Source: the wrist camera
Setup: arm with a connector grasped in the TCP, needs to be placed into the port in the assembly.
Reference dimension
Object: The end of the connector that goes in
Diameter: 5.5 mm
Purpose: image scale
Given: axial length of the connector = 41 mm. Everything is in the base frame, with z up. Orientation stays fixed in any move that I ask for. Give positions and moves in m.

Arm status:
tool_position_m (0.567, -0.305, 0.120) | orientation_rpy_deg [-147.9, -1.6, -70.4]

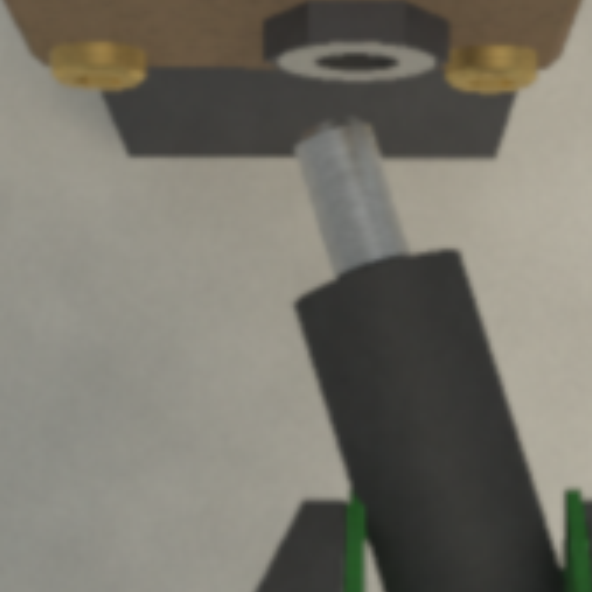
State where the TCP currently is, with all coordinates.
(0.567, -0.305, 0.120)
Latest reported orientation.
[-147.9, -1.6, -70.4]
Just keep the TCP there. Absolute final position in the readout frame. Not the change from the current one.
(0.567, -0.305, 0.120)
